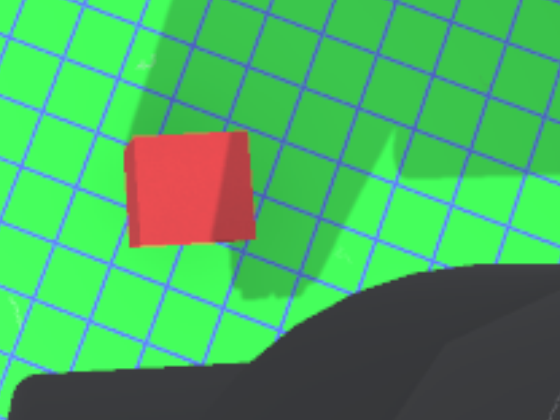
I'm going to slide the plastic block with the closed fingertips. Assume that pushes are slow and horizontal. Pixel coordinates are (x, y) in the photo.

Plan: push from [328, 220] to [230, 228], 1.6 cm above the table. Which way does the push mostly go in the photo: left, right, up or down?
left

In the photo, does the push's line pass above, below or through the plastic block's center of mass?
Below it

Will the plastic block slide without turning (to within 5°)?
No
